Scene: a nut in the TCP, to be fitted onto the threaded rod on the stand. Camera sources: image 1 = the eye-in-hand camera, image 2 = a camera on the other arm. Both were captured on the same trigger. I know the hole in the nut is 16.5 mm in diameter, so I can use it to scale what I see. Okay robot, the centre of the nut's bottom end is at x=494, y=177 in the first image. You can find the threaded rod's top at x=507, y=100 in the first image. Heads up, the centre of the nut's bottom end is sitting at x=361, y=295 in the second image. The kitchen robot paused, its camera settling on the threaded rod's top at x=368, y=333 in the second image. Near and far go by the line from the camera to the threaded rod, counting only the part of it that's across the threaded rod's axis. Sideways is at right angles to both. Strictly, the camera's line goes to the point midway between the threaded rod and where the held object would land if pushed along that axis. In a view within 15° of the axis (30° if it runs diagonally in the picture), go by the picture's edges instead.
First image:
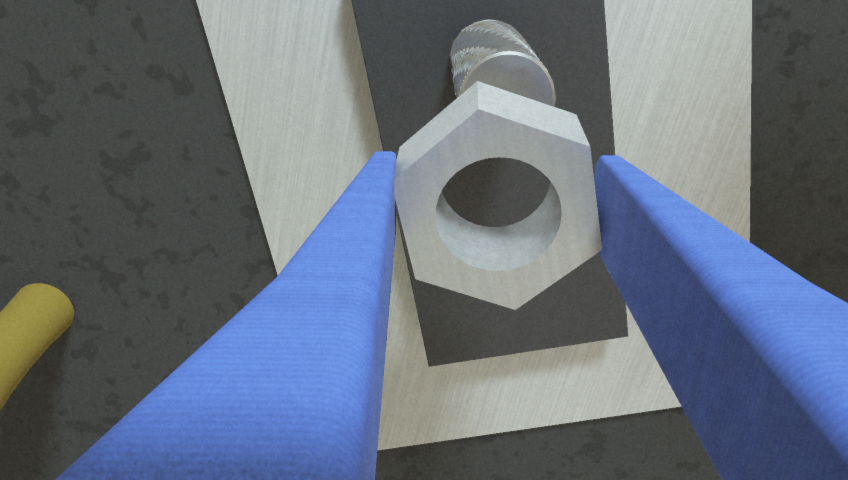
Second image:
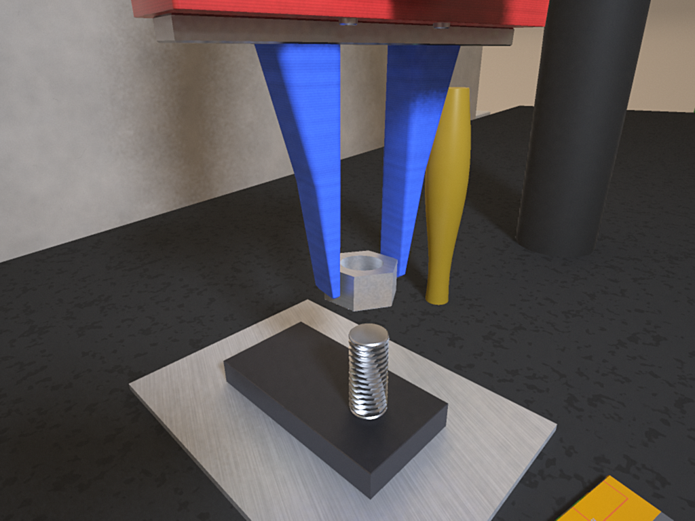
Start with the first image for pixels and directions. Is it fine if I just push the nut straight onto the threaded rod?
No. Tilt the nut's tail end 4.1° to the right, pivoting on its leading end. Move the nut 5.5 mm to the right and 7.0 mm nearer to the camera. Then slide it straight on.
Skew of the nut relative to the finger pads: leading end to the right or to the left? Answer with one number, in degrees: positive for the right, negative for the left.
+3.4
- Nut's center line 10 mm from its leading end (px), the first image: x=497, y=205
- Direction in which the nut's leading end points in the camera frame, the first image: [0.05, -0.45, 0.89]
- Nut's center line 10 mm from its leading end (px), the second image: x=361, y=271
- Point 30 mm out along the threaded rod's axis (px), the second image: x=369, y=262
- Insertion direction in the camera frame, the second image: [0.01, 0.91, 0.41]
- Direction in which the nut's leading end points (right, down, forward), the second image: [-0.01, 0.94, 0.34]
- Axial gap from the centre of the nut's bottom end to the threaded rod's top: 12.2 mm
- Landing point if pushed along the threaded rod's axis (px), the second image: x=361, y=321
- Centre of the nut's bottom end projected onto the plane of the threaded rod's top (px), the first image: x=488, y=152
